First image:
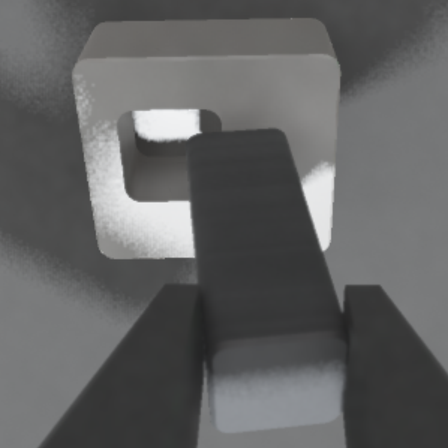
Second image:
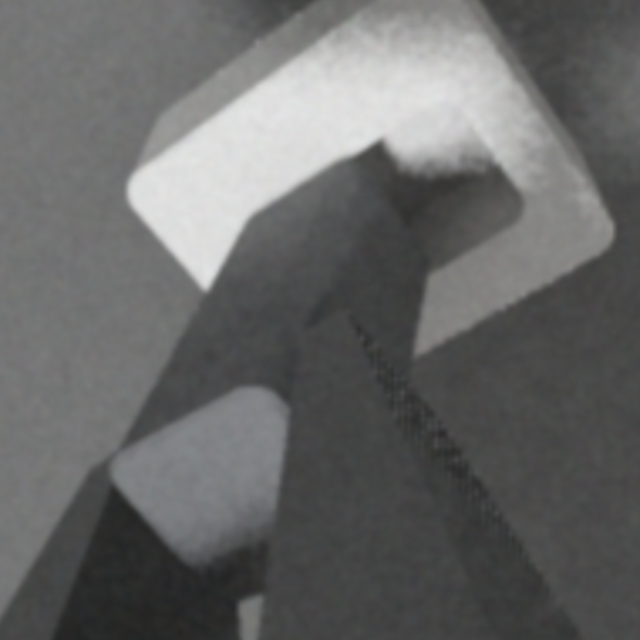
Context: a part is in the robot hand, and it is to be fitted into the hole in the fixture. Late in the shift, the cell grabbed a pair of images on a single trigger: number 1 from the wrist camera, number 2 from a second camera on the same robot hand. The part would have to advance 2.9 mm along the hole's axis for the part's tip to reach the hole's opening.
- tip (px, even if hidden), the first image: (236, 171)
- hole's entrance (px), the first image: (172, 157)
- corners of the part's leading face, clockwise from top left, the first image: (188, 135), (282, 128), (280, 205), (193, 212)
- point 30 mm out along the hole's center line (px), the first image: (159, 241)
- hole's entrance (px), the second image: (425, 196)
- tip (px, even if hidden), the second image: (335, 246)
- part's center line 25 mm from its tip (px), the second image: (300, 342)
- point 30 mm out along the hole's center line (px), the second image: (439, 313)
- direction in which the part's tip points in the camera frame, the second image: [0.23, -0.47, 0.85]
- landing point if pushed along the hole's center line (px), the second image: (336, 236)
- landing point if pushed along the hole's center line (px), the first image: (236, 165)

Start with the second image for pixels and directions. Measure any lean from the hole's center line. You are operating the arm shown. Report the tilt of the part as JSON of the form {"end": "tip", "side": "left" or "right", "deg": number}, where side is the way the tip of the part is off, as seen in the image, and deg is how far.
{"end": "tip", "side": "right", "deg": 7.8}

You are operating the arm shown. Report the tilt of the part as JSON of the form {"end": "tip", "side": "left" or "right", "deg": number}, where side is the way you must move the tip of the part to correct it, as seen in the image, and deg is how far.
{"end": "tip", "side": "left", "deg": 7.8}

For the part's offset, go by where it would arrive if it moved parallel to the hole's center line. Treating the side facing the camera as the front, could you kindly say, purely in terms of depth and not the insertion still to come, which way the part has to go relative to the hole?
Toward the front

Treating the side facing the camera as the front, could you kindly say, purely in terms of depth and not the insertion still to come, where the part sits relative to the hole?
Behind it

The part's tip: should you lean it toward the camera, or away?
toward

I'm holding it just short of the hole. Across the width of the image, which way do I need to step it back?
To the right.

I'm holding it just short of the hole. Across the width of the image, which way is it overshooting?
To the left.

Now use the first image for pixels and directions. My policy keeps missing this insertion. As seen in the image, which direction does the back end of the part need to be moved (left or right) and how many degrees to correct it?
Left, 6.3 degrees

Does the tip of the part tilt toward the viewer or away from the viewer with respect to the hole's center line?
toward

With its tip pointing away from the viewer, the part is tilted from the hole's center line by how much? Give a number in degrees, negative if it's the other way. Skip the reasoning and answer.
-5.0
